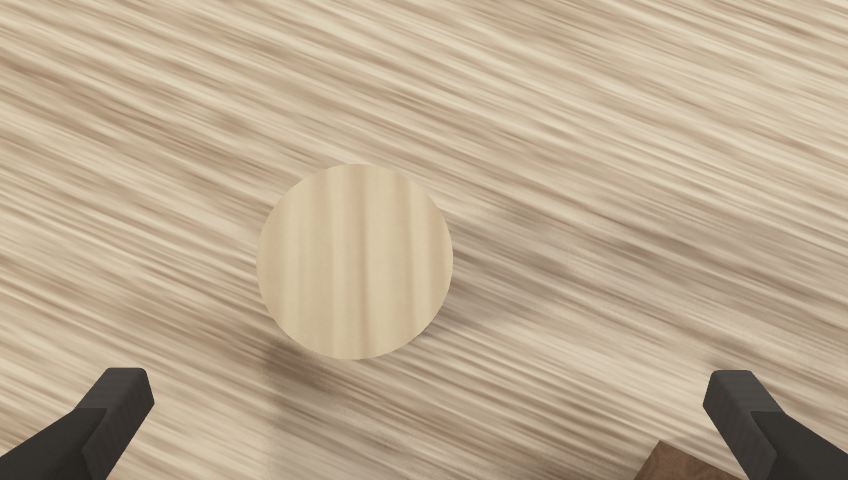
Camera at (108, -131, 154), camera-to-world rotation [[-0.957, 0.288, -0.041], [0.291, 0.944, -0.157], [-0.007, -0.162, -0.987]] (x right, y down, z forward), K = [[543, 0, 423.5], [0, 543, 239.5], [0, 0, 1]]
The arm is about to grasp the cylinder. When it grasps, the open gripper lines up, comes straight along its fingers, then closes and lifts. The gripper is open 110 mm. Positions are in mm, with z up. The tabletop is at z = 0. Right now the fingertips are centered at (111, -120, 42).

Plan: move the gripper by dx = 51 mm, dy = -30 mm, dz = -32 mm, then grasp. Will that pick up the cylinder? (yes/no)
no

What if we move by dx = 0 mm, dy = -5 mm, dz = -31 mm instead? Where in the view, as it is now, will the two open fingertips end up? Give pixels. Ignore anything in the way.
(207, 353) and (637, 355)
